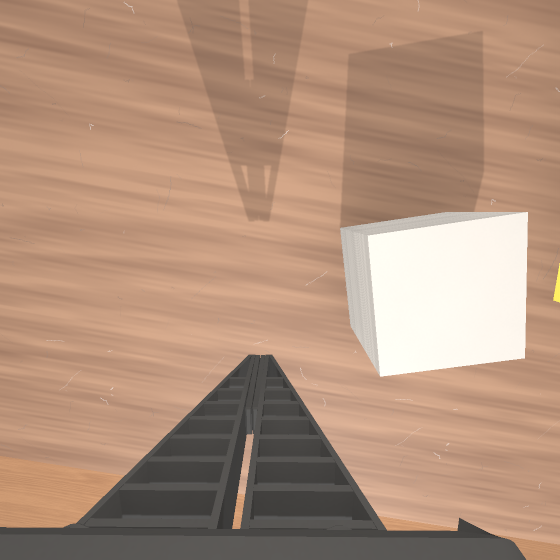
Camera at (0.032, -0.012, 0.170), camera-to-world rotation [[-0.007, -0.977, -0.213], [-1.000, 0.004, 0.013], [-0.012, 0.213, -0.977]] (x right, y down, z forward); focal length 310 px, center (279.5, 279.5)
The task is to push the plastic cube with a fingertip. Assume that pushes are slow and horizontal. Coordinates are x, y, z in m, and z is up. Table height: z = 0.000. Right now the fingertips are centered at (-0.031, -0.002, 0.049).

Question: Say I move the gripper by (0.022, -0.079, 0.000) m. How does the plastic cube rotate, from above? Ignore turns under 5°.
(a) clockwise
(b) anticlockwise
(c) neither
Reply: b
